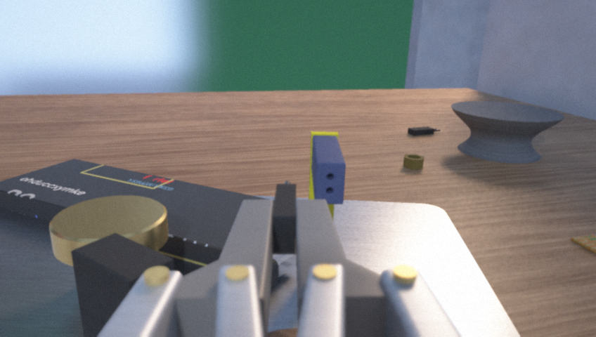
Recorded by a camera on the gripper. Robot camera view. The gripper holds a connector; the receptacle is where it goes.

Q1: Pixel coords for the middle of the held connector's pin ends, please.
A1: (287, 190)
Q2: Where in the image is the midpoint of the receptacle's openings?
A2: (330, 184)
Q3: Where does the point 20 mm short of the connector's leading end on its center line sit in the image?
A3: (285, 212)
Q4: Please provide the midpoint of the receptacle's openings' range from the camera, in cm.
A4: 15.5 cm
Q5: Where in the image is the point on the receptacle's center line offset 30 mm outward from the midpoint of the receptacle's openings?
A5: (337, 221)
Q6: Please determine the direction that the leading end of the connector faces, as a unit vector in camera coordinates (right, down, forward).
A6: [0.00, -0.29, 0.96]
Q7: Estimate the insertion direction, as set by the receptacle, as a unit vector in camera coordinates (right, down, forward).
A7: [-0.01, -0.33, 0.95]
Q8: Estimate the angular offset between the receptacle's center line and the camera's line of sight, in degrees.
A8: 21
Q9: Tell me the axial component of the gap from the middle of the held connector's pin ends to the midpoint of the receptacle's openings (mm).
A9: 2
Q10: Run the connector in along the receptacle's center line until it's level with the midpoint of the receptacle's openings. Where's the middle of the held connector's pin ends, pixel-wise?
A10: (287, 188)
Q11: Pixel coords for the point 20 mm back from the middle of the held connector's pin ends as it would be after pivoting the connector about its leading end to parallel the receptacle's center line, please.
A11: (285, 215)
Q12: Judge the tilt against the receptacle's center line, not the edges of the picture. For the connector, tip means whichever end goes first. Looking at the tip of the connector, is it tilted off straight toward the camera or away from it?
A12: Away
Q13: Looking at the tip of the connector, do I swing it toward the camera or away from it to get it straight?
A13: Toward
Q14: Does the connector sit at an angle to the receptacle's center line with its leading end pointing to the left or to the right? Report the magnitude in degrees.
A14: 0 degrees
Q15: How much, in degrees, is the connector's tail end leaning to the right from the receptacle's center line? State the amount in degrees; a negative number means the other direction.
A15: 0
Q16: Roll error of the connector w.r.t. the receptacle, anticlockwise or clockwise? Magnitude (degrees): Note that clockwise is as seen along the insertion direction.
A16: 1 degree anticlockwise
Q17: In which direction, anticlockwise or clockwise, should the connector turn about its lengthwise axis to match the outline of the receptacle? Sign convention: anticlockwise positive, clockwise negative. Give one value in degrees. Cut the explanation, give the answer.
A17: -1
